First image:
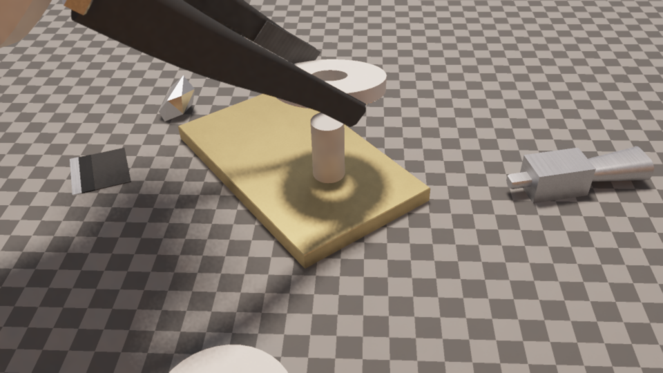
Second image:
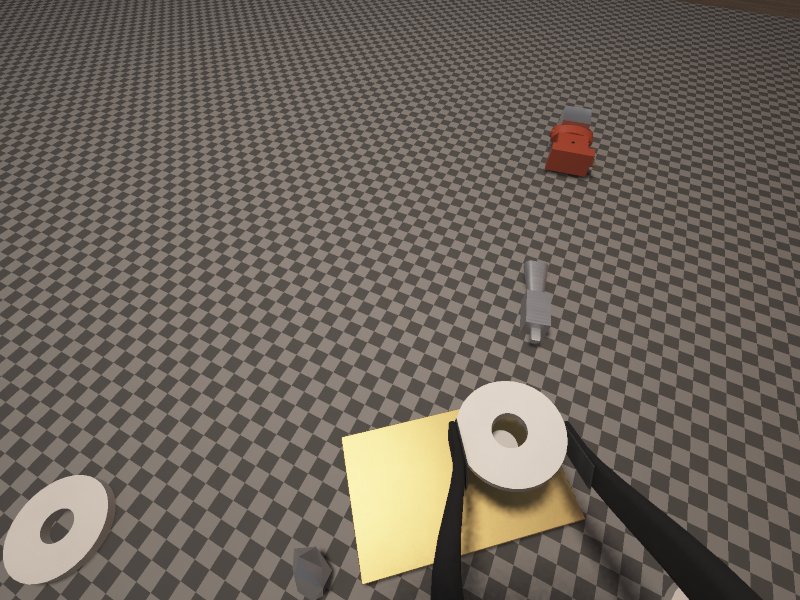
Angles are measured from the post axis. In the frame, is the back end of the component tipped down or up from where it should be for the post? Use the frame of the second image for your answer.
up
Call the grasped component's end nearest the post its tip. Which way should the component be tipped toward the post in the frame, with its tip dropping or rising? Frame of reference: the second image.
rising
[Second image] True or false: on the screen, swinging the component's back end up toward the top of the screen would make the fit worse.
True
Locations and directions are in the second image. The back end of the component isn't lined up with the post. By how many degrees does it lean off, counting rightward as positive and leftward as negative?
-11.4°
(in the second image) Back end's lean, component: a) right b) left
b
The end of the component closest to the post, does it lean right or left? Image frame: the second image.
It leans right.
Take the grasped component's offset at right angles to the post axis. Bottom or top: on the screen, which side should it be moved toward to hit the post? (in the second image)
bottom
